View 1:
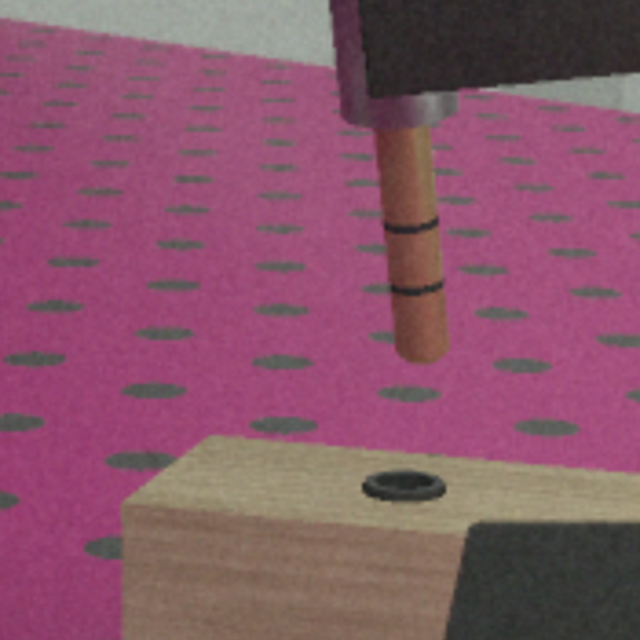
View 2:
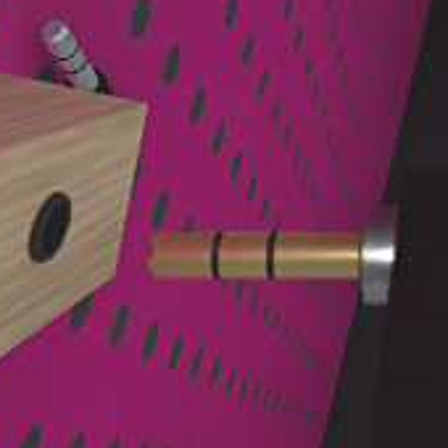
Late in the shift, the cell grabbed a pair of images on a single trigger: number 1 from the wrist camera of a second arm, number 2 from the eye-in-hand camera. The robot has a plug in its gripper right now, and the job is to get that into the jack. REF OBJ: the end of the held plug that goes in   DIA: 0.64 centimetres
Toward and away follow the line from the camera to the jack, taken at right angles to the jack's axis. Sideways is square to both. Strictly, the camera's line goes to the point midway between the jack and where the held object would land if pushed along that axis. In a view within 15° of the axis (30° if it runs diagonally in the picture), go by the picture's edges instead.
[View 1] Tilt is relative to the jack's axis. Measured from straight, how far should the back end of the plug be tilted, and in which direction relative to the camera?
9.7°, away from the camera
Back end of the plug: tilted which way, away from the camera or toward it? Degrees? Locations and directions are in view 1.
Toward the camera, 9.7°
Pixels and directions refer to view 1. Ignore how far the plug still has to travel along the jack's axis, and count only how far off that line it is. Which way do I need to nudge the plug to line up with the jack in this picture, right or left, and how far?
Left, 1.9 mm
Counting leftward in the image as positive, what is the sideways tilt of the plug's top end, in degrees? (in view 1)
6.3°
